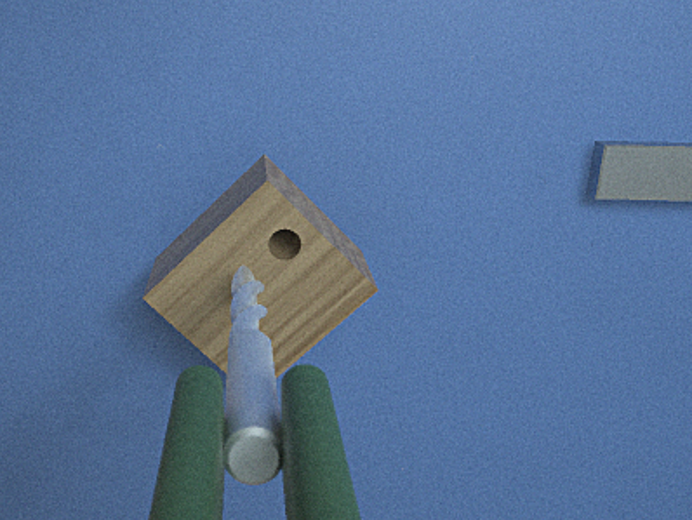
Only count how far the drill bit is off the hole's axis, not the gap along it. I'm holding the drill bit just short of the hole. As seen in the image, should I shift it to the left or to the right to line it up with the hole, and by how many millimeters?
To the right, 11.6 mm

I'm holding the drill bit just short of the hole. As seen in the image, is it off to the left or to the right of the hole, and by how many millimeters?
To the left, 11.6 mm

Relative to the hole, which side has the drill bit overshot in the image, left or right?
Left

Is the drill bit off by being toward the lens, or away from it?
Away from the lens, 6.9 mm.

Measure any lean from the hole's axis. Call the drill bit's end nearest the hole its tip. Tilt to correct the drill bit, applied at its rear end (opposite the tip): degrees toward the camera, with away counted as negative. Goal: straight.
-8°

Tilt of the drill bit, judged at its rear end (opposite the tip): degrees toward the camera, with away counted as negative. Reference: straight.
8°

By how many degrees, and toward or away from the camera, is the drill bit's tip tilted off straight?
8 degrees, away from the camera.
